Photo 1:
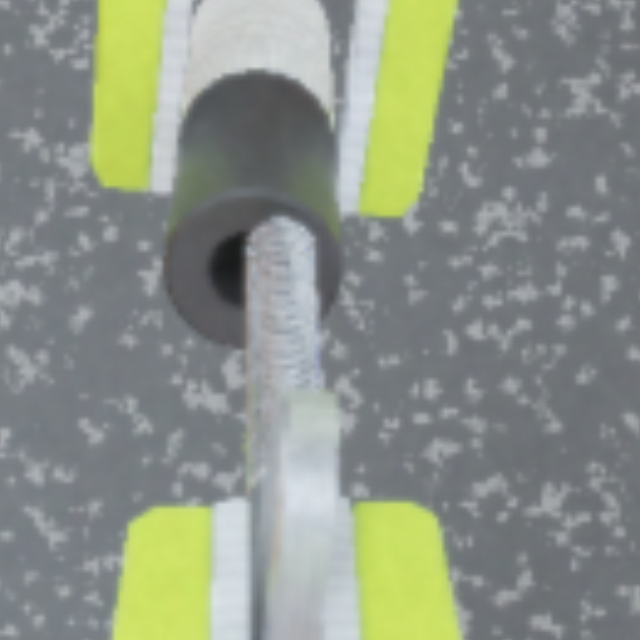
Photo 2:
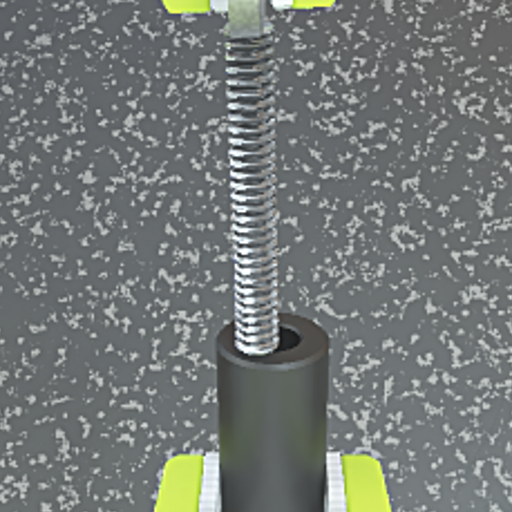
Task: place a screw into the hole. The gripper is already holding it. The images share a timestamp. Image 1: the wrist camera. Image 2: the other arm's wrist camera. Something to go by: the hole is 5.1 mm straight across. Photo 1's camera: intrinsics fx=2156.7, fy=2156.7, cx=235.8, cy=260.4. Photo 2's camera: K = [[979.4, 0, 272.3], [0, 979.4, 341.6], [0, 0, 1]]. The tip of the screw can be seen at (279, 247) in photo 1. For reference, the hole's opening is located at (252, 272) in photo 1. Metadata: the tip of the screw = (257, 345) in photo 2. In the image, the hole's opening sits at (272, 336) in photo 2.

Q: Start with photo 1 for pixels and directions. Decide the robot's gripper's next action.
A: Move the screw 0.16 cm left and 0.18 cm farther from the camera. Then slide it straight in.
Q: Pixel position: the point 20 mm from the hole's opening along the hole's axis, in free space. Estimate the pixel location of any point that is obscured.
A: (246, 440)
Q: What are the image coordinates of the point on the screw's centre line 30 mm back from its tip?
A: (287, 520)
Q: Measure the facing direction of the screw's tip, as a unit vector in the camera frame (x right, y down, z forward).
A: [0.01, -0.42, 0.91]
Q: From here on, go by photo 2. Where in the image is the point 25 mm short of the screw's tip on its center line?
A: (249, 66)
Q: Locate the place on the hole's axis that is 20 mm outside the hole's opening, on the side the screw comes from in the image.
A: (272, 124)
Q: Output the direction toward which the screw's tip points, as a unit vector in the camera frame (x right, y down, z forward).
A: [0.02, 0.87, 0.49]
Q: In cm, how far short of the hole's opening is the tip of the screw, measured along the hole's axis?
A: 0.02 cm
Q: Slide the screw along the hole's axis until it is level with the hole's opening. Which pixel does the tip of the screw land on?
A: (257, 347)
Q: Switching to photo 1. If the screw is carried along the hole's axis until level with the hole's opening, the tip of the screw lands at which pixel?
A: (279, 246)
